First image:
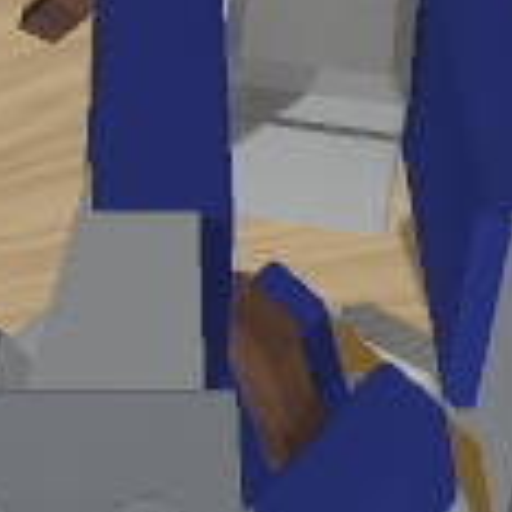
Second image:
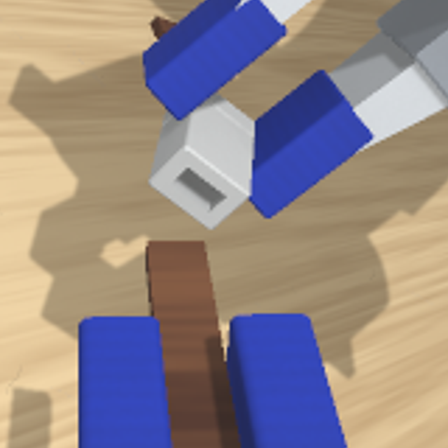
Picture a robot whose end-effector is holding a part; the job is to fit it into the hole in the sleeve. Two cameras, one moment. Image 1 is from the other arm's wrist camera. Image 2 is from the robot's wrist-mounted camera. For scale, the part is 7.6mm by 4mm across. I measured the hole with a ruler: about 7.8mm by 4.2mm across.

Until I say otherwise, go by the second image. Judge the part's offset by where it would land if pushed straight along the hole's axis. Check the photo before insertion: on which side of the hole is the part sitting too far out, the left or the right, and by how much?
The left, 1.9 mm
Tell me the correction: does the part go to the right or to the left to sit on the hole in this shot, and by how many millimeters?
To the right, 1.9 millimeters
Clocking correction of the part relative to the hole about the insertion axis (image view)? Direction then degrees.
CW 37 deg
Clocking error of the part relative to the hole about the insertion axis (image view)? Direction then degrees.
CCW 37 deg
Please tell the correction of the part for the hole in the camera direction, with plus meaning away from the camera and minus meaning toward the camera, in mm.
+5.3 mm
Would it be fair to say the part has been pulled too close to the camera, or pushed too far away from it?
pulled
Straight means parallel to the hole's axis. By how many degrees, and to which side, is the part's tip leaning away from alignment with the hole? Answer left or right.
11 degrees, left
